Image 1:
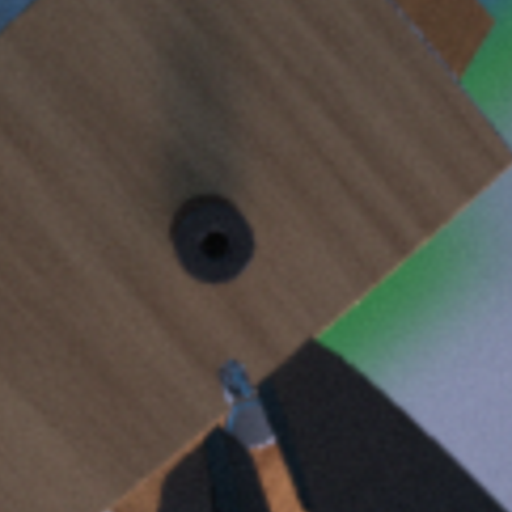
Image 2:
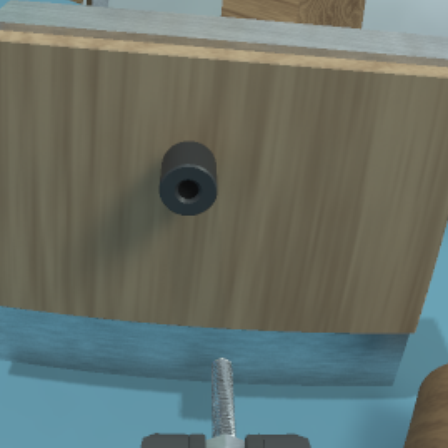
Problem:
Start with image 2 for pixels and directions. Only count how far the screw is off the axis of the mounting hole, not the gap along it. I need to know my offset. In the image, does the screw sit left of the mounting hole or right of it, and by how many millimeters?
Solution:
Right of it, 5 mm
